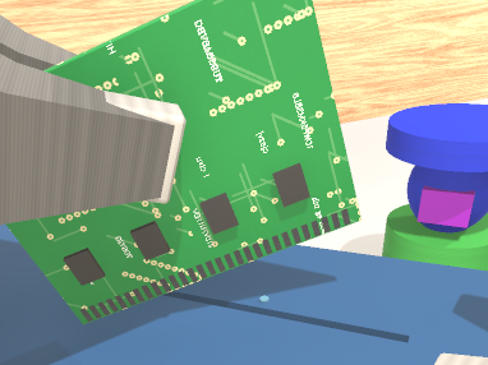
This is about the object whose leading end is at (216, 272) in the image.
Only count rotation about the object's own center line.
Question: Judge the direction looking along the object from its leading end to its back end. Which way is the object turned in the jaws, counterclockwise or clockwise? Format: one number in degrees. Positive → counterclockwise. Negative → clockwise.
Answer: 6
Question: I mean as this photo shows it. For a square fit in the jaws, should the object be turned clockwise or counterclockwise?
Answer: Counterclockwise
